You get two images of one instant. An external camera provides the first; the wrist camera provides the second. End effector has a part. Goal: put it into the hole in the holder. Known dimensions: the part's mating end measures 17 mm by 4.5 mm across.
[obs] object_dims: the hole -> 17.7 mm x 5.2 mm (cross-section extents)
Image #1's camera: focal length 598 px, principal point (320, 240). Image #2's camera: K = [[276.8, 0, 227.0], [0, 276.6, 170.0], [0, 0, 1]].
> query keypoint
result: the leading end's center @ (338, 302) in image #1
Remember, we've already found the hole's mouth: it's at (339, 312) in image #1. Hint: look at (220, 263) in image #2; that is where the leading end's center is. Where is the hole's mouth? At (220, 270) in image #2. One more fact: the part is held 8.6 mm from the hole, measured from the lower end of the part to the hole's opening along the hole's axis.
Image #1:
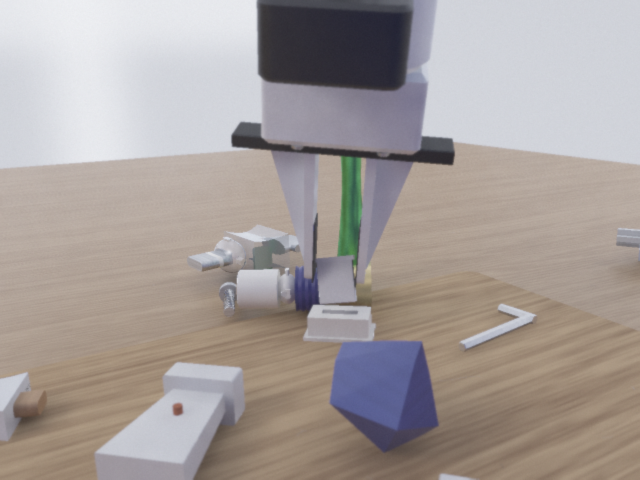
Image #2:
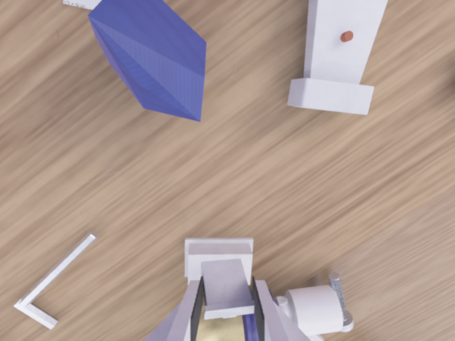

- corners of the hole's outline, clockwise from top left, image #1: (322, 309), (358, 310), (357, 314), (321, 313)
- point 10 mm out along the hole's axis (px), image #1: (339, 292)
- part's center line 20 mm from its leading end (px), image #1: (334, 260)
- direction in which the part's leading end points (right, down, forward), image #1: [0.09, 1.00, -0.04]
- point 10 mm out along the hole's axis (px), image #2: (221, 284)
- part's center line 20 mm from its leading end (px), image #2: (229, 307)
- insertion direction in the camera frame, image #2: [-0.09, -0.28, 0.96]
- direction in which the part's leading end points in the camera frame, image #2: [-0.18, -0.54, 0.82]
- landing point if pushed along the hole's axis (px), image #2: (219, 251)
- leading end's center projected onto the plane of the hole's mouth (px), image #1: (338, 319)

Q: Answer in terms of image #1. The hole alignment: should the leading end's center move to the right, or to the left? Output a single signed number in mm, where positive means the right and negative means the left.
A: 0.7

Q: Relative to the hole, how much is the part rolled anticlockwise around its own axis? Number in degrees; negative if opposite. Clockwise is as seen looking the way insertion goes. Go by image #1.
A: 0

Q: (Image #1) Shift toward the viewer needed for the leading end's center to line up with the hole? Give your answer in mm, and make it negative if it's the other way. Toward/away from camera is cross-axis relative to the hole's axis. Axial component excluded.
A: -9.8

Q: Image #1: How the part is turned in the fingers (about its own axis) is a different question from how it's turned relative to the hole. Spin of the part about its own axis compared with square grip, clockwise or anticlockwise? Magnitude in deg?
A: clockwise, 6°

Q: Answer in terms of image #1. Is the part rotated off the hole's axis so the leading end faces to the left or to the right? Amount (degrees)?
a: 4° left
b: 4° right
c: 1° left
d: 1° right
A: b

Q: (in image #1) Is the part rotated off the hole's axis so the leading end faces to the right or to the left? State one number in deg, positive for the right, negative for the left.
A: 4

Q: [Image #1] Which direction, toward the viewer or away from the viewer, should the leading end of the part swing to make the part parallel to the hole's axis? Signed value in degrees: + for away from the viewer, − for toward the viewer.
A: 17

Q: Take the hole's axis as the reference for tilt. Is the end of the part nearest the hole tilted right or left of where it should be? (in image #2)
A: left

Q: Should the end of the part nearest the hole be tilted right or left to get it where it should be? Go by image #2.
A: right

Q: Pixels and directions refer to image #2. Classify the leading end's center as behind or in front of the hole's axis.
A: in front
